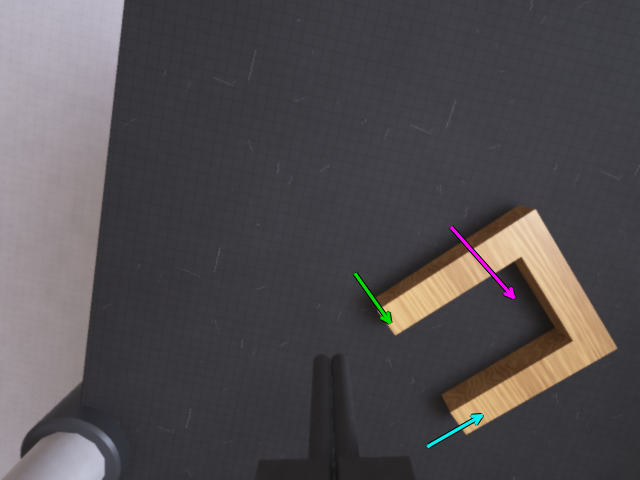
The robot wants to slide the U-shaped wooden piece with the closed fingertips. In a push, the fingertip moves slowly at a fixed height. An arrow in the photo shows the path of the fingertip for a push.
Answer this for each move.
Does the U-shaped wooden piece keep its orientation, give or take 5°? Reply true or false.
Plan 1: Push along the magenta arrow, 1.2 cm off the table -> false
